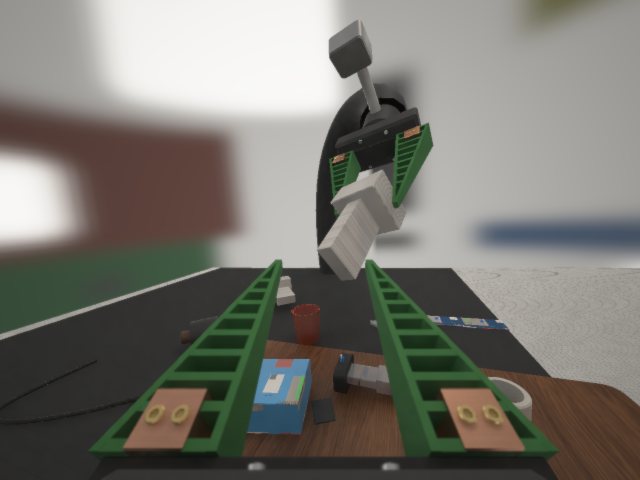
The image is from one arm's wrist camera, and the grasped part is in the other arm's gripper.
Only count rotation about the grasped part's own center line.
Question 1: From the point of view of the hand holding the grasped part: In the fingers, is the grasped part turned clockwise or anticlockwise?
clockwise
